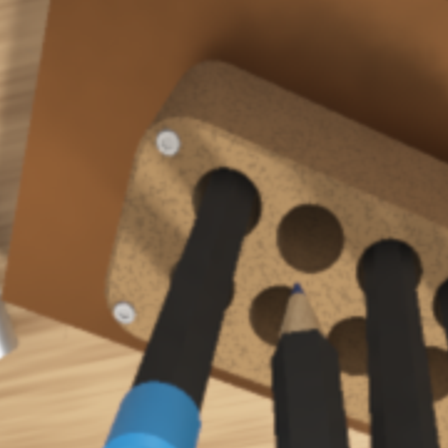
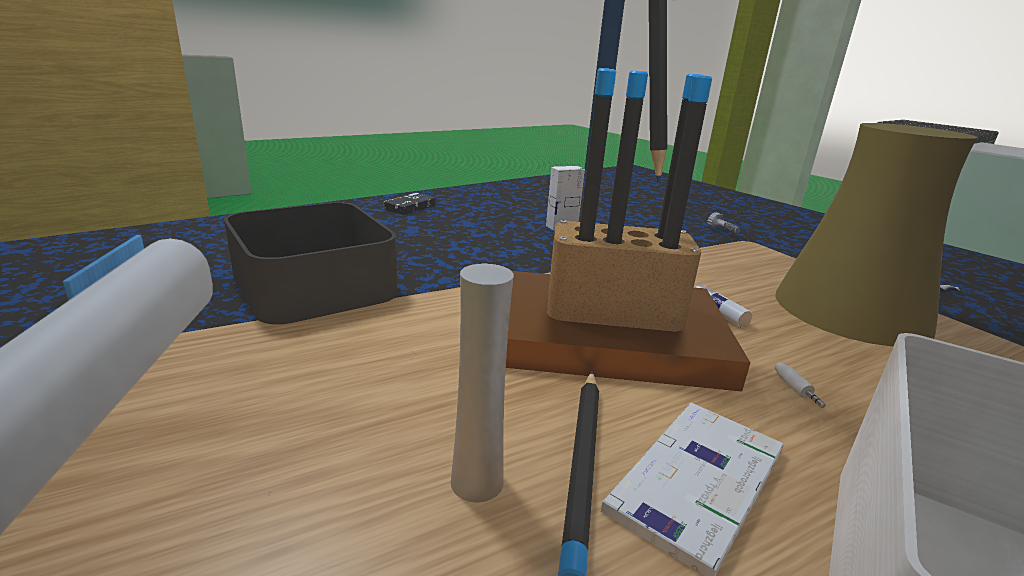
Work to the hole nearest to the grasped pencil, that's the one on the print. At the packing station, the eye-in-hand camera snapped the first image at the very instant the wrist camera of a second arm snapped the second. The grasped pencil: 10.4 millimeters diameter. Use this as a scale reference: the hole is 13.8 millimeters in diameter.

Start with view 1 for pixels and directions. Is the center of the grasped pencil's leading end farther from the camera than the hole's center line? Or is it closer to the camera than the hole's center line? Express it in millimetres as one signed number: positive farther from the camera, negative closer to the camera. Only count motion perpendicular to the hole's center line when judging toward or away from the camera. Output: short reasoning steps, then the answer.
View 1: leading end at [297, 284], hole at [310, 239]
View 2: leading end at [658, 183], hole at [641, 242]
Let g be the gap along the axis, d the offset away from view 1's camera, and s the offset to the right in view 1
s ≈ -1.5 mm
In view 1 it looks 7.2 mm out along the axis: 0.32 g + 0.95 d + 0.01 s = 7.2
In view 2 it looks 35.7 mm out along the axis: 0.95 g + 0.28 d - 0.13 s = 35.7
Solving: g = 39.0 mm, d = -5.5 mm
Answer: -5.5
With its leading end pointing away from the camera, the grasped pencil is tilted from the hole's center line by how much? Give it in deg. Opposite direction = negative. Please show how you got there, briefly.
Leading end at [297, 284]
30 mm back along its center line: [308, 400]
If it were straight, that would be at [288, 366]
The difference has a component of 33.7 px farther from the camera
At about 6.42 px/mm, that's 33.7 / 6.42 = 5.2 mm
Its rear end leans asin(5.2 / 30) = 10° that way, so its leading end points closer to the camera
Answer: -10
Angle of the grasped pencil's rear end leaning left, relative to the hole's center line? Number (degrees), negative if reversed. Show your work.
Leading end at [297, 284]
30 mm back along its center line: [308, 400]
If it were straight, that would be at [288, 366]
The difference has a component of 23.4 px right
At about 7.01 px/mm, that's 23.4 / 7.01 = 3.3 mm
Its rear end leans asin(3.3 / 30) = 6° that way, so its leading end points left
Answer: -6
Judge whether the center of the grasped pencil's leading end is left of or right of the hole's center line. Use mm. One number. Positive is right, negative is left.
-1.5
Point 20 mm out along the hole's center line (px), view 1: [306, 276]
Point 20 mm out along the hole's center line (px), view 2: [647, 212]
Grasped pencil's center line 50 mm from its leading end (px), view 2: [658, 93]
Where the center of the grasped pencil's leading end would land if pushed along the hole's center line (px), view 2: [647, 246]
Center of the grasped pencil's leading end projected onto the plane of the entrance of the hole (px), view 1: [305, 209]
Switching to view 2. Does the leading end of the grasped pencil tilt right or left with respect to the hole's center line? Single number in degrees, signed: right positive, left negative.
10
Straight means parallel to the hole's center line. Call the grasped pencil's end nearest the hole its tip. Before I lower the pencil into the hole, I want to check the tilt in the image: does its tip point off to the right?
Yes
